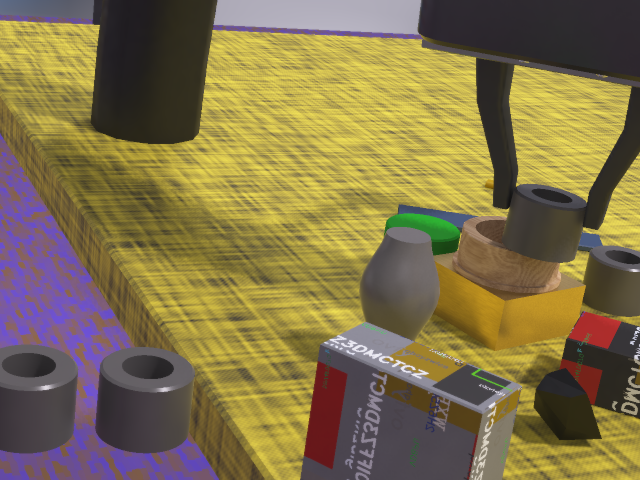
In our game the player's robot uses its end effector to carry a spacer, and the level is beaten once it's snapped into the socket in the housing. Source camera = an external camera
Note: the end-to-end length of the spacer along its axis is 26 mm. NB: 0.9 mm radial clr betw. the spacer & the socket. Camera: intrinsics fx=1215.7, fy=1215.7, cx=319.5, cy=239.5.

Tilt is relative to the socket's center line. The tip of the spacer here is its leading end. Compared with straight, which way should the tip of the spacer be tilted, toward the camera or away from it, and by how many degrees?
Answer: Away from the camera, 2°
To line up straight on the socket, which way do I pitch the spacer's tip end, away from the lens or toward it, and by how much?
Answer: Away from the lens, 2°
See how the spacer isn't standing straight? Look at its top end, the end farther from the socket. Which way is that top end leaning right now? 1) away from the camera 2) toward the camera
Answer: 1
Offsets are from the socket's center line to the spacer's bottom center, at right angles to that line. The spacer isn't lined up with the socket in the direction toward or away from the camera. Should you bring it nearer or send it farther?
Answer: Farther
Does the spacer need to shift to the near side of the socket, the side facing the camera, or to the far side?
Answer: far
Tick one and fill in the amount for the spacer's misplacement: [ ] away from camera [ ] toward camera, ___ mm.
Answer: Toward camera, 17.6 mm
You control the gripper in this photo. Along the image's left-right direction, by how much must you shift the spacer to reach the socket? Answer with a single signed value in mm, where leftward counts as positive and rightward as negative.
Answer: +12.8 mm
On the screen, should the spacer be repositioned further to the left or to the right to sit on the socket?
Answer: It should be repositioned further to the left.
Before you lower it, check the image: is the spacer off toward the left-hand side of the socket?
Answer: No
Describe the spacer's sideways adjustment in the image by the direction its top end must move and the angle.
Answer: Left, 3°
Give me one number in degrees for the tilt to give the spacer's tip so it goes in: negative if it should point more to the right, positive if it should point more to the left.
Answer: -3°
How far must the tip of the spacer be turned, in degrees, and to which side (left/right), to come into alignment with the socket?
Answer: 3 degrees, right
